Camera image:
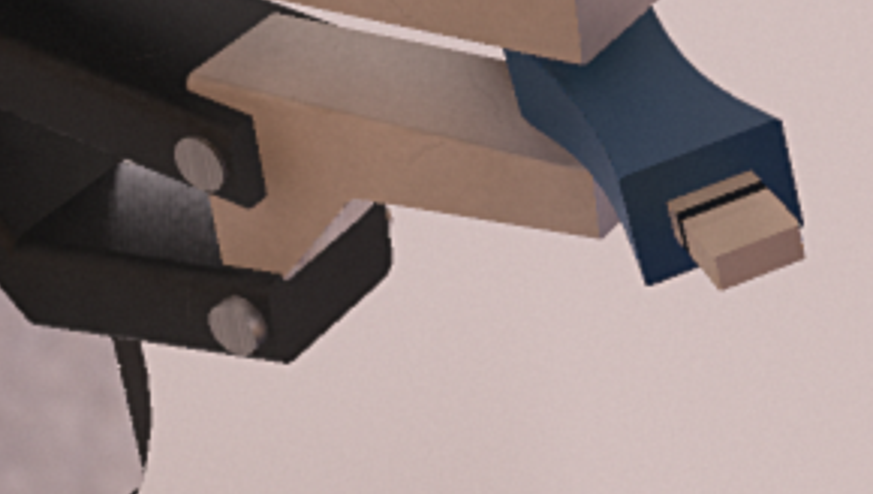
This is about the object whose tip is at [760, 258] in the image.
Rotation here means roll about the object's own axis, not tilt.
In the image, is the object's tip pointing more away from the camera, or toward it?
toward
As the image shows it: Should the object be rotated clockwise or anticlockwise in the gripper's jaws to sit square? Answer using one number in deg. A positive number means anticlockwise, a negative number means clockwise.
-7
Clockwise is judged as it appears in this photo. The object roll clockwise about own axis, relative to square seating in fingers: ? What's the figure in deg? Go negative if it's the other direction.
-7
